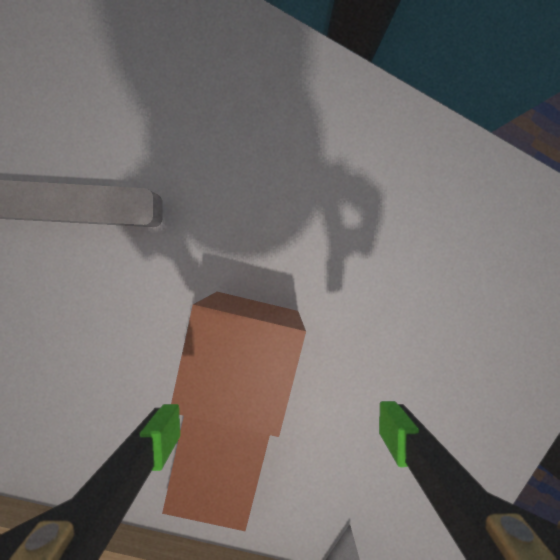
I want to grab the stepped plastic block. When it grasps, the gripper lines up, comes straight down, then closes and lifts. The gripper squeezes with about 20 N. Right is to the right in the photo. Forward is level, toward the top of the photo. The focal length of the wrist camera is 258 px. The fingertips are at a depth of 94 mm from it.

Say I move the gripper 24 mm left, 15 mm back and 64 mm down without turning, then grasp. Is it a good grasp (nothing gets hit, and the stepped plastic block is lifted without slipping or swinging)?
Yes

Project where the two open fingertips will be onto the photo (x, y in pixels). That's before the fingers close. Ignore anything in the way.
[181, 377] and [298, 375]

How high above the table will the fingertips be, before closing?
20 mm

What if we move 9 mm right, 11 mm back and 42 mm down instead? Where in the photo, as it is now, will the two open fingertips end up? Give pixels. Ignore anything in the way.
[228, 389] and [364, 387]
